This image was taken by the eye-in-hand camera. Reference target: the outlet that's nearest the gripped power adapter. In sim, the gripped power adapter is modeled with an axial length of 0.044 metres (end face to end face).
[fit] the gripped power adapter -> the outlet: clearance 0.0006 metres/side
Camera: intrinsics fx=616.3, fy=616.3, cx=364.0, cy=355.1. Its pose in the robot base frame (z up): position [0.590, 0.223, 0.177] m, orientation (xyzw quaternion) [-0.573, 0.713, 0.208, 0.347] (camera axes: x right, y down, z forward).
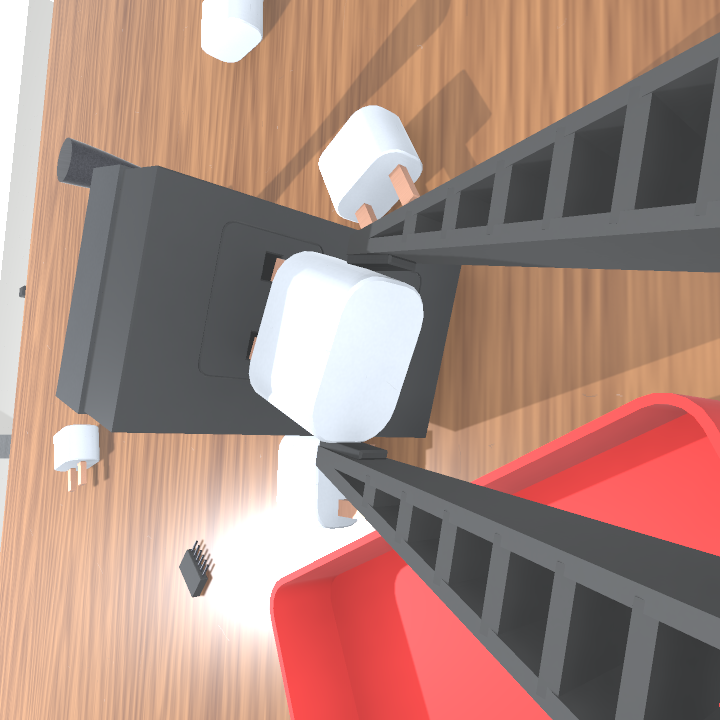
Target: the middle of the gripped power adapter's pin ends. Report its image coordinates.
(267, 309)
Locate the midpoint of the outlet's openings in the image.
(264, 307)
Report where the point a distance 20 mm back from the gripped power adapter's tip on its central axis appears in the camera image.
(309, 331)
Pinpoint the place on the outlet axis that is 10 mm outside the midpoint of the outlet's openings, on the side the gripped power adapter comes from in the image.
(285, 311)
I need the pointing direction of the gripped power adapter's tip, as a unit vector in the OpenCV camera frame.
[-0.62, -0.33, 0.71]
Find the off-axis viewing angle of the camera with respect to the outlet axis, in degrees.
33
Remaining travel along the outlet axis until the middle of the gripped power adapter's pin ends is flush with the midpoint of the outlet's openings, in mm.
3.1 mm
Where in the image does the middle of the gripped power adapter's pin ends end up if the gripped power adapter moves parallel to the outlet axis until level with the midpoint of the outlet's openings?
(261, 308)
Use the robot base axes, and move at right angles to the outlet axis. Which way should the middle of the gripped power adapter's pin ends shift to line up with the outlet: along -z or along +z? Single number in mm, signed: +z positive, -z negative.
-0.9
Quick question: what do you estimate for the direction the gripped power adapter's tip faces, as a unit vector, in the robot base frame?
[0.56, 0.83, 0.01]
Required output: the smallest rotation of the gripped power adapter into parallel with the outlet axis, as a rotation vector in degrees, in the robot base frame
[0, 0, 9]
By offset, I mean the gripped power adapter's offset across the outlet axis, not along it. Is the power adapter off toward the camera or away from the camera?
toward the camera
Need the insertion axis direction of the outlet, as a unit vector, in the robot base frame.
[0.43, 0.90, 0.00]
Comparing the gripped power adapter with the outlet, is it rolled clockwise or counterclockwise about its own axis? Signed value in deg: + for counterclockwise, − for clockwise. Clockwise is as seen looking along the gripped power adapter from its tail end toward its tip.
0
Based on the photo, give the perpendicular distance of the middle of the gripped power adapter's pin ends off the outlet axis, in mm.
1.0
